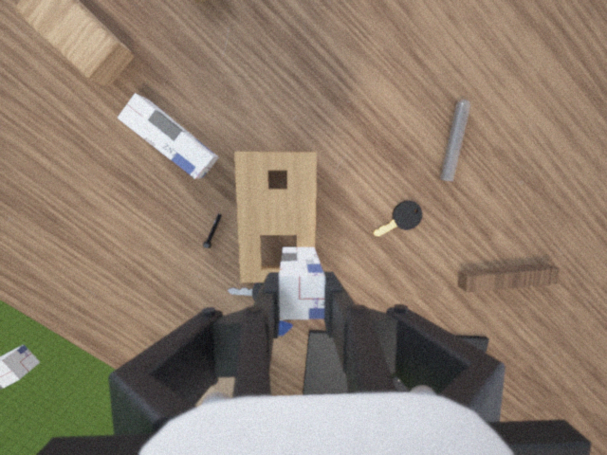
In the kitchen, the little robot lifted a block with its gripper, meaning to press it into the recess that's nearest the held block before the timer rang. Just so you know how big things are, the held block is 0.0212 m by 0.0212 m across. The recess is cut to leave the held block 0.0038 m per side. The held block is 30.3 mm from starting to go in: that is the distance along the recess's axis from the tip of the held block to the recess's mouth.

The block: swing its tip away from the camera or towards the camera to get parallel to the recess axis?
towards
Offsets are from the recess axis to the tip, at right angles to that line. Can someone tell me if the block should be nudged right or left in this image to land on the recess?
It should be nudged left.
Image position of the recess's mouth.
(278, 252)
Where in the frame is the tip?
(298, 262)
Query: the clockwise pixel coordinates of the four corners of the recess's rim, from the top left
(260, 235), (296, 234), (296, 269), (261, 270)
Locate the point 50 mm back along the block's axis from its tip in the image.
(300, 286)
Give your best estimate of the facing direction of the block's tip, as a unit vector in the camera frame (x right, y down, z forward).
[-0.04, -0.13, 0.99]
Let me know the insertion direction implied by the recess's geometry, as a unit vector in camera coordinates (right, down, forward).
[-0.07, -0.22, 0.97]
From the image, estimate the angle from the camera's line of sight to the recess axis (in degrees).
18 degrees
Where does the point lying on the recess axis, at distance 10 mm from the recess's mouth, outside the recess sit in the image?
(278, 256)
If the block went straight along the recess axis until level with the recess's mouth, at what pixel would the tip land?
(296, 249)
